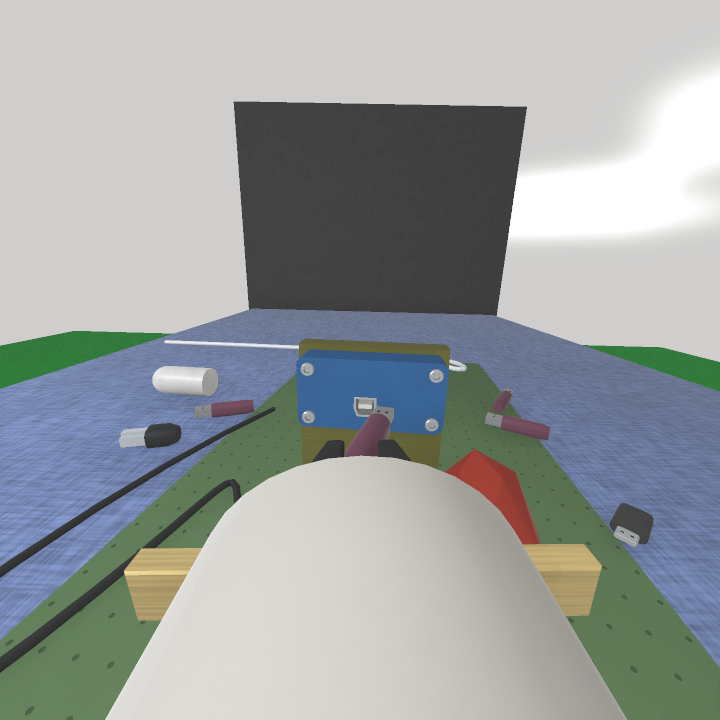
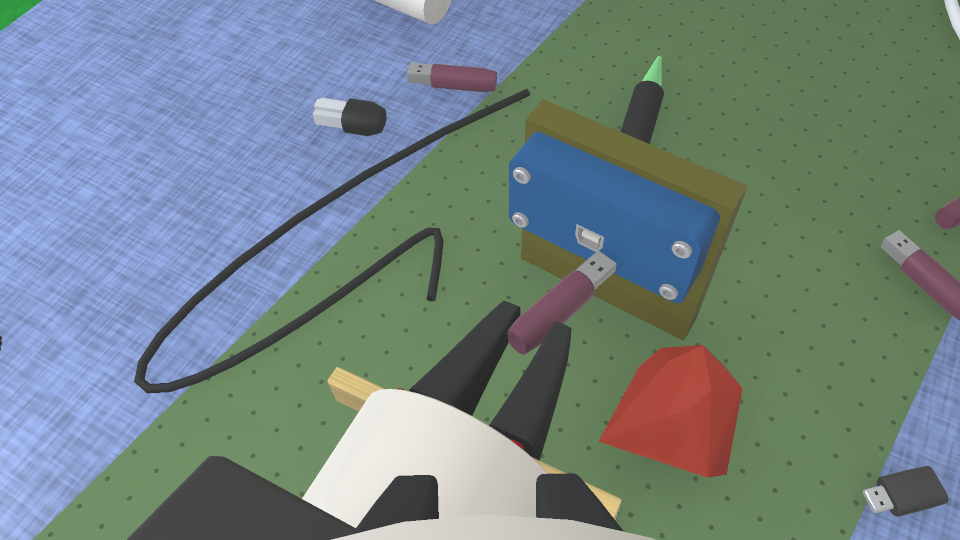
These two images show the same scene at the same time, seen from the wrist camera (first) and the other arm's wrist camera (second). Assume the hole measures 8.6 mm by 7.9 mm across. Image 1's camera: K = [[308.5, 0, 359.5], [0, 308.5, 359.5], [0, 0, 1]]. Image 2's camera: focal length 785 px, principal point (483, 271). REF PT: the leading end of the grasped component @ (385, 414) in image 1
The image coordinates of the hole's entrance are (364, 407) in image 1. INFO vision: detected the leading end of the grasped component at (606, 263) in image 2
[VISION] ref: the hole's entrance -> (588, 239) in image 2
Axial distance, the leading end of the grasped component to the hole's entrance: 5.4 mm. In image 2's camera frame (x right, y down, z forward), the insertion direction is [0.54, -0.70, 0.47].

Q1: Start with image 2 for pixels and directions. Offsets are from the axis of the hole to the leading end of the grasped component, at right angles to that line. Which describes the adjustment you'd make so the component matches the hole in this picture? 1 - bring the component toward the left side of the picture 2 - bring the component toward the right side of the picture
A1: 1
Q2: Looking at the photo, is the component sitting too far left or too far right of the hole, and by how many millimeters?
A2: Too far right, 9.6 mm
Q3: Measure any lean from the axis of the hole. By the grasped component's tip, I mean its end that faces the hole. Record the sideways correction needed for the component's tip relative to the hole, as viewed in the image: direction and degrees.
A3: Left, 12°
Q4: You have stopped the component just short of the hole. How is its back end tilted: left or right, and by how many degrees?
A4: Left, 12°
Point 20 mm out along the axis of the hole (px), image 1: (361, 427)
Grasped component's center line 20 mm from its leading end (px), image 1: (373, 435)
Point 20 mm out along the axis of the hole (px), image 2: (560, 279)
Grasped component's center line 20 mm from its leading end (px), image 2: (567, 298)
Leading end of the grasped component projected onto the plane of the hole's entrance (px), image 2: (614, 252)
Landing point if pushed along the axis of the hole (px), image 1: (385, 409)
